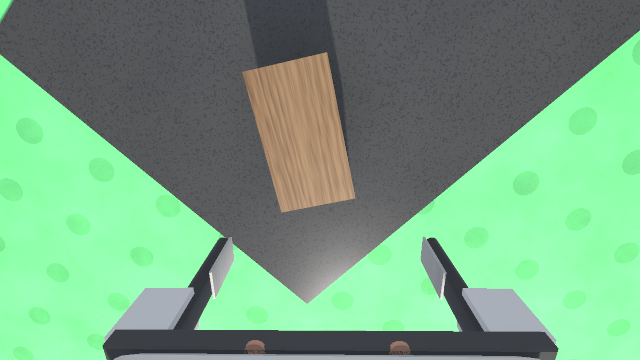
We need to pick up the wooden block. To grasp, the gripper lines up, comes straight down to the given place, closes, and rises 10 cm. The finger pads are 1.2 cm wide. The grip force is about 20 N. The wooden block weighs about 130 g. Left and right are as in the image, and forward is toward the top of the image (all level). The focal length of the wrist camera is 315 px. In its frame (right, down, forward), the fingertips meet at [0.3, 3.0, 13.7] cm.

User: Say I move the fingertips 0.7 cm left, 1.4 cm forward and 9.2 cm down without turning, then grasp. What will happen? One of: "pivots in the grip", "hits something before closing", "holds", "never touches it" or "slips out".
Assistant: holds
